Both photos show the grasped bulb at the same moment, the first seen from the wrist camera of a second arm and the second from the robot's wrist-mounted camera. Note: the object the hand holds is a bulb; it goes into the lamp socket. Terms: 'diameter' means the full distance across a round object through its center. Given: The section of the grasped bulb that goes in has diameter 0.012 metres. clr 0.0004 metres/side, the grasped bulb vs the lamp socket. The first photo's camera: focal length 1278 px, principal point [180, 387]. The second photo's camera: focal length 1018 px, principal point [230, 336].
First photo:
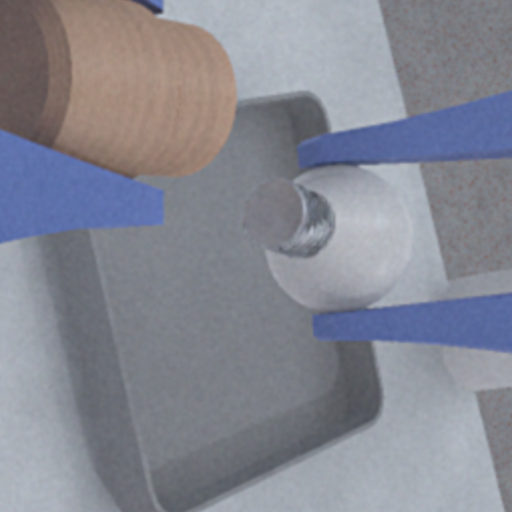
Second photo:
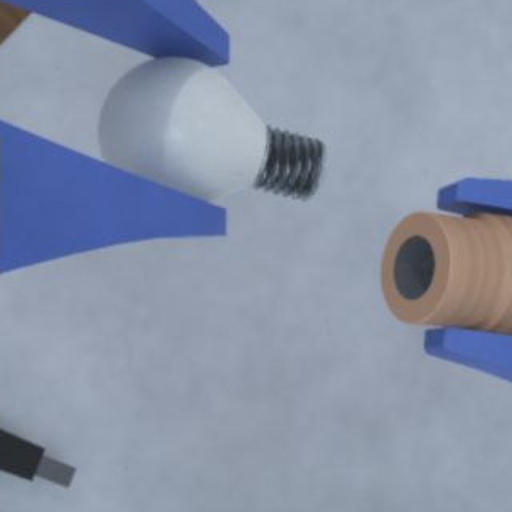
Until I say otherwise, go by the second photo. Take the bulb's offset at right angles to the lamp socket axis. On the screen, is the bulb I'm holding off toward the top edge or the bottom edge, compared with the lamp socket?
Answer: top
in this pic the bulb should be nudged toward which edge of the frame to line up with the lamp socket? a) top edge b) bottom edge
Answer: b
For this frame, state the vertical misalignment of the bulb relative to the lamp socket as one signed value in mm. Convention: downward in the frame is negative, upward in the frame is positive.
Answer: +15.6 mm
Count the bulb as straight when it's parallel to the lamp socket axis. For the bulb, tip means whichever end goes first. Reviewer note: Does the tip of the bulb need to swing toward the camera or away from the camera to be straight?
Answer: The tip needs to swing 11° away from the camera.
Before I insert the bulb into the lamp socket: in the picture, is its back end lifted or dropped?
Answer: Lifted
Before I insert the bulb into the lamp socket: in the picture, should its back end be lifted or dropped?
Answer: Dropped
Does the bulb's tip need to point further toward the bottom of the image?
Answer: No
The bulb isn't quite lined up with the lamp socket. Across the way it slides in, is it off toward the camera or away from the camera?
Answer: away
